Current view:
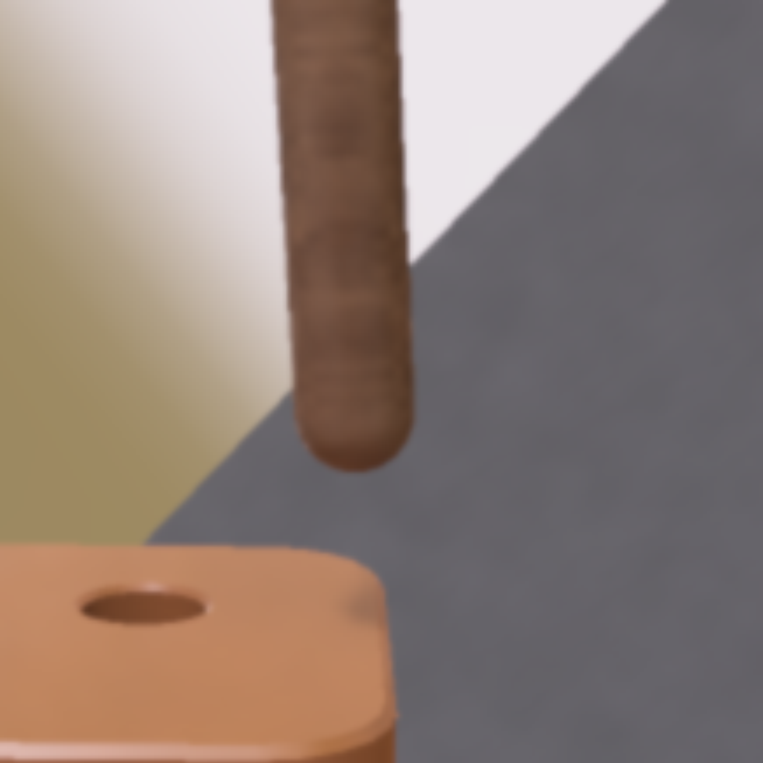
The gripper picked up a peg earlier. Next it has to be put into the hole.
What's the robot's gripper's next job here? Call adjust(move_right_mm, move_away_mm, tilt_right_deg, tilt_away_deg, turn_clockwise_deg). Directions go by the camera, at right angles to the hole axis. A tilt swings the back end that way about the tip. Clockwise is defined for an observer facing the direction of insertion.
adjust(-10.1, 6.5, 4, -2, 0)
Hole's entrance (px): (143, 603)
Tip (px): (357, 470)
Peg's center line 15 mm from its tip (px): (340, 126)
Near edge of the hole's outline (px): (141, 622)
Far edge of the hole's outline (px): (146, 585)
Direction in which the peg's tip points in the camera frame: [0.05, 0.92, 0.38]
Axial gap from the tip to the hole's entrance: 8 mm
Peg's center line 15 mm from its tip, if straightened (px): (364, 127)
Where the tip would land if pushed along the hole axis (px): (354, 645)
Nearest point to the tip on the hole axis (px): (140, 435)
